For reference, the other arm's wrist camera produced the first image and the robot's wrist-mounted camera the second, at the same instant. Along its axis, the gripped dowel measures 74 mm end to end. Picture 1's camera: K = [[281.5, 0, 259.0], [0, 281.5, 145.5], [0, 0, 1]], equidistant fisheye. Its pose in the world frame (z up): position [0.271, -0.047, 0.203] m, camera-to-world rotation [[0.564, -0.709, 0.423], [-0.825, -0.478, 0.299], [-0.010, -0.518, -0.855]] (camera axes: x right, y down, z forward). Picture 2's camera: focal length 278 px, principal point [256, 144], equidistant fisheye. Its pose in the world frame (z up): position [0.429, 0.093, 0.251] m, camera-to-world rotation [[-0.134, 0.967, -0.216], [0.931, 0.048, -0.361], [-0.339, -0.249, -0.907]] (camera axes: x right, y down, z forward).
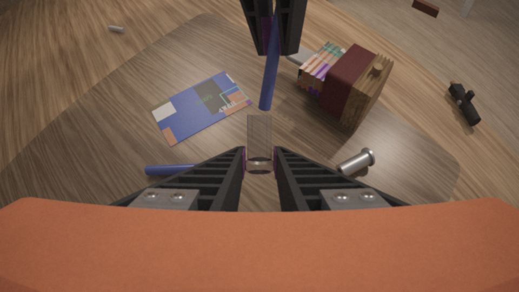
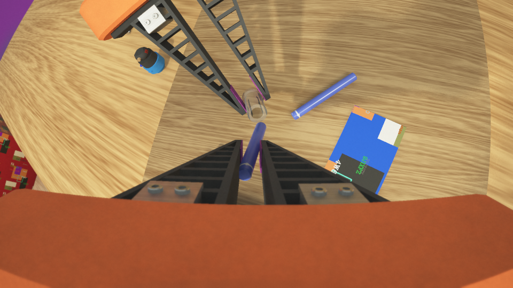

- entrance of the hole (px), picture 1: [259, 114]
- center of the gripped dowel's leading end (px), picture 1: [264, 109]
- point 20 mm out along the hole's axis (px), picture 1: [259, 83]
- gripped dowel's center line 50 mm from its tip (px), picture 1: [276, 35]
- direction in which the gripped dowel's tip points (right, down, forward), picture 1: [-0.16, 0.93, 0.33]
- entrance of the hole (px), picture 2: [257, 113]
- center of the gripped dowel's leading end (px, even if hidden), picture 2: [261, 126]
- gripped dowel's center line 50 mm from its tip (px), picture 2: [251, 155]
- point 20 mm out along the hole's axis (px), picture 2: [260, 124]
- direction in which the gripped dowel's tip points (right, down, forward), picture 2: [0.14, -0.41, 0.90]
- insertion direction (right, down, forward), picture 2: [-0.12, -0.51, 0.85]
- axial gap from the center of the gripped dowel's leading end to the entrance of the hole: 3.4 mm
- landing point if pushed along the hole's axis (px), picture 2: [260, 124]
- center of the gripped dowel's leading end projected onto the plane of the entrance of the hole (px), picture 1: [264, 114]
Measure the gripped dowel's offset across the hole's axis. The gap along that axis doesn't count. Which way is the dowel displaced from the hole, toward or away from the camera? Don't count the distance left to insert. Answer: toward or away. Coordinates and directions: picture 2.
away
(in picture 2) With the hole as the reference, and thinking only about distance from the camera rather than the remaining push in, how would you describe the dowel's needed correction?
Closer to the camera
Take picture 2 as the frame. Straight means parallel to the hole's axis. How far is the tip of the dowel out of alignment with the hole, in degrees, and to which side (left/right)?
13 degrees, right
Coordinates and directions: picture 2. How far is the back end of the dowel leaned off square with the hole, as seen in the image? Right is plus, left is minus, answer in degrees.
-13°
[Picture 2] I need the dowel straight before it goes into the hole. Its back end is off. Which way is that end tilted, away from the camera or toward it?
Toward the camera.
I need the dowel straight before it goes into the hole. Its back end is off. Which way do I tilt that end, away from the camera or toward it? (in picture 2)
Away from the camera.
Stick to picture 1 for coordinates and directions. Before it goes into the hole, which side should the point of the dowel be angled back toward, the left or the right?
It should be angled back toward the right.
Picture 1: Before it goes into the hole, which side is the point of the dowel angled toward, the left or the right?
It's angled toward the left.
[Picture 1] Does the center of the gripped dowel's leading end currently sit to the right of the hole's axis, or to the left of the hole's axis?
right
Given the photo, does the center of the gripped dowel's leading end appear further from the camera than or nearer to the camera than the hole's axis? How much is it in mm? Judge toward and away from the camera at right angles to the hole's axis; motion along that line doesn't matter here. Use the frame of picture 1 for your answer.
further, 9.8 mm
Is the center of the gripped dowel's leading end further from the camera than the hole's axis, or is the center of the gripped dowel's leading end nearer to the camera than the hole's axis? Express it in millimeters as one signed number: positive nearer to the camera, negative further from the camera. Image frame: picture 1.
-9.8
